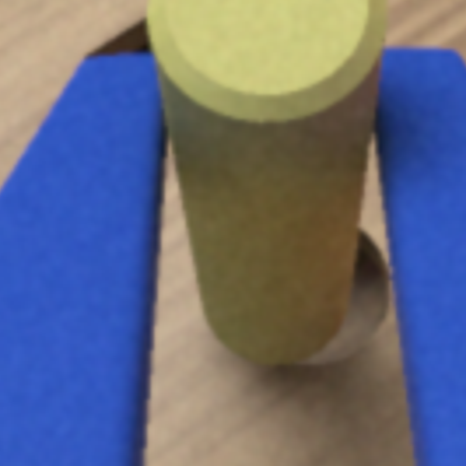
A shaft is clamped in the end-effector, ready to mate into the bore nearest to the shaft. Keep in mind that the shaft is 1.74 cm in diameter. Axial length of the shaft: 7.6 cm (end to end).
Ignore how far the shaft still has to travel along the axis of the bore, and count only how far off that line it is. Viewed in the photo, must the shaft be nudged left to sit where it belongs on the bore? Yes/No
No
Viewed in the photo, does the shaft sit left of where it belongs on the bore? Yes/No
Yes
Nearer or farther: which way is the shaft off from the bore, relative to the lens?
Nearer
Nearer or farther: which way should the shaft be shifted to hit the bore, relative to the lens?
Farther
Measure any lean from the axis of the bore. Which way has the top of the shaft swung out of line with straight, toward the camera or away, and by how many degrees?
Toward the camera, 5°
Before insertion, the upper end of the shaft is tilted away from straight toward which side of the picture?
Right
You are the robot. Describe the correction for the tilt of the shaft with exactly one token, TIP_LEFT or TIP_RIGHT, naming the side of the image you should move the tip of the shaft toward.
TIP_RIGHT
